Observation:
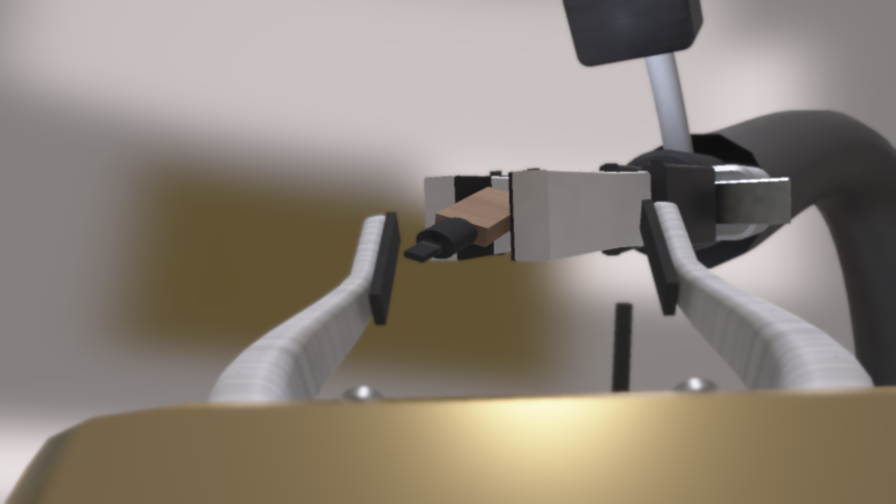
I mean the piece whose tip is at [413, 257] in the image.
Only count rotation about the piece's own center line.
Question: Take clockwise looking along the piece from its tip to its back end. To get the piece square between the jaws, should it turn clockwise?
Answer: no
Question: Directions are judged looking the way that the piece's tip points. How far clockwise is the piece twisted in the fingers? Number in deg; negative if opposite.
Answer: -17
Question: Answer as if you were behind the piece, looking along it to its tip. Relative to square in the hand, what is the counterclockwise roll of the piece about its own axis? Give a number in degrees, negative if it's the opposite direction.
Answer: +17
